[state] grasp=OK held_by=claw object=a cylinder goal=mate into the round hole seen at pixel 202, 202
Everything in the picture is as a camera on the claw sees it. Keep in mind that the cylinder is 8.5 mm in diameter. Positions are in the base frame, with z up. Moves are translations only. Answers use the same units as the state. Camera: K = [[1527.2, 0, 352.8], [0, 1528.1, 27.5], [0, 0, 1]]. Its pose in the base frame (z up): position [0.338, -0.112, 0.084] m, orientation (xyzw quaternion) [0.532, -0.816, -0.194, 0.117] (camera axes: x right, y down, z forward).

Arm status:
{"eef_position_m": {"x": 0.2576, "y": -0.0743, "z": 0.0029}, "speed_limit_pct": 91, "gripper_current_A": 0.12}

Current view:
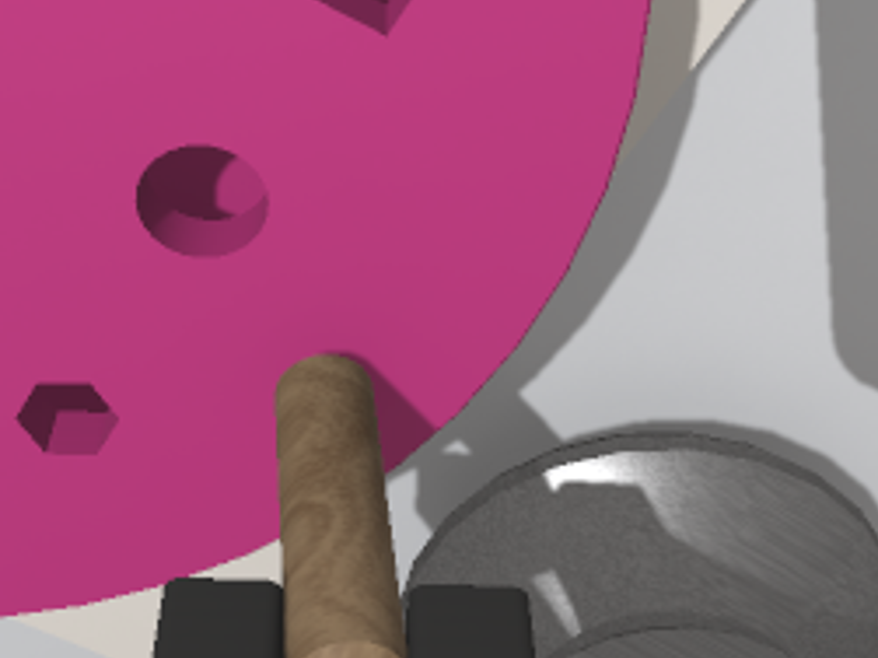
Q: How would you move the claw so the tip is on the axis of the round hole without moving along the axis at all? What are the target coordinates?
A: {"x": 0.2780, "y": -0.0725, "z": 0.0029}
